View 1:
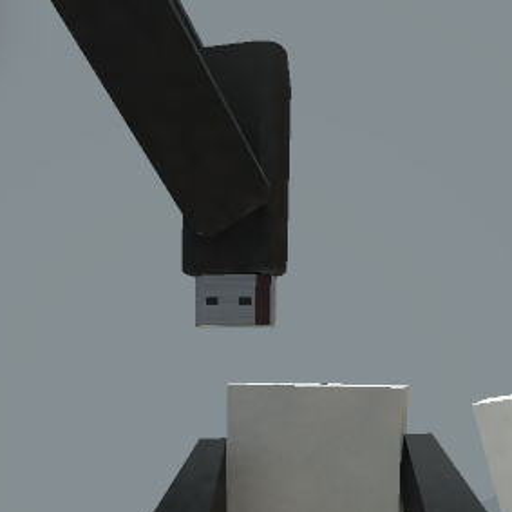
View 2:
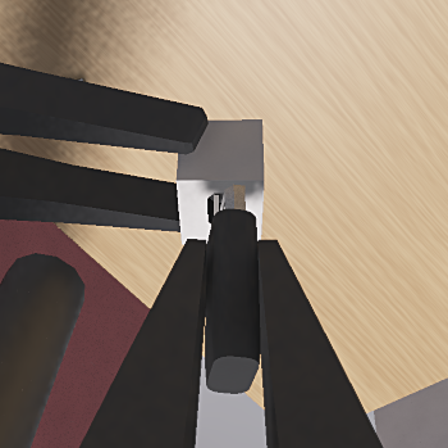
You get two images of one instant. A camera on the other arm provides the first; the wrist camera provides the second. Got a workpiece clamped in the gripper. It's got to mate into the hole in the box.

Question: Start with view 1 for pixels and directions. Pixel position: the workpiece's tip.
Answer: (232, 327)
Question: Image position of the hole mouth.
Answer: (311, 384)
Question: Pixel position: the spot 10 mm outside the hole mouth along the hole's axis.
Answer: (312, 323)
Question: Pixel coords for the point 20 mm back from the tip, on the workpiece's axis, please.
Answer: (235, 210)
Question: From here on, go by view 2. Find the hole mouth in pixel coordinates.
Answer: (216, 210)
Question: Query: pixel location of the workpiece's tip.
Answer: (230, 202)
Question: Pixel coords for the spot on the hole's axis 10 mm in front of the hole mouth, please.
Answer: (215, 239)
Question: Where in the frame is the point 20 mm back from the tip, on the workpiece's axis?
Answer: (231, 269)
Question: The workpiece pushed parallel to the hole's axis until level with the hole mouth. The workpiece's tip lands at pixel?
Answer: (230, 174)
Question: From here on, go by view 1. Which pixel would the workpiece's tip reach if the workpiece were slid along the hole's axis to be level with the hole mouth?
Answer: (231, 382)
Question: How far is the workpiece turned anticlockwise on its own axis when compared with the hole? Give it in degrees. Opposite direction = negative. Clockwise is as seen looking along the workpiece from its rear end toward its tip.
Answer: -9.6
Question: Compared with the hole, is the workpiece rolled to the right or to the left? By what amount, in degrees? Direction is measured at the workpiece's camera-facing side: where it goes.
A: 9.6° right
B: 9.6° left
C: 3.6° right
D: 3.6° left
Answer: B
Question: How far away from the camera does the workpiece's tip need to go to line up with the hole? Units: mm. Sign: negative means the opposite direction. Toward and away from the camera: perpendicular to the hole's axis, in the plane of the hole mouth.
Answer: -6
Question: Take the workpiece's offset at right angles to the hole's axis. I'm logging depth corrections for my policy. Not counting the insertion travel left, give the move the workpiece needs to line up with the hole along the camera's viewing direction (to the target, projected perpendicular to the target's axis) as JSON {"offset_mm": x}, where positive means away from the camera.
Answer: {"offset_mm": -6}
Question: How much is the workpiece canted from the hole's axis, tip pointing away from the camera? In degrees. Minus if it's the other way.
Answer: -0.6
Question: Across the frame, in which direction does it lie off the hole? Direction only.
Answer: left
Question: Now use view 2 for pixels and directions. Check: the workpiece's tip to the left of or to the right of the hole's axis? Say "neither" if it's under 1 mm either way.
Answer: right
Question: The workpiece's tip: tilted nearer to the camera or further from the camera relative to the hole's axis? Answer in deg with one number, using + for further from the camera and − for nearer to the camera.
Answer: 0.0
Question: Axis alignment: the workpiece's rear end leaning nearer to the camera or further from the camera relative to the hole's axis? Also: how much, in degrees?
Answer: 0.0°
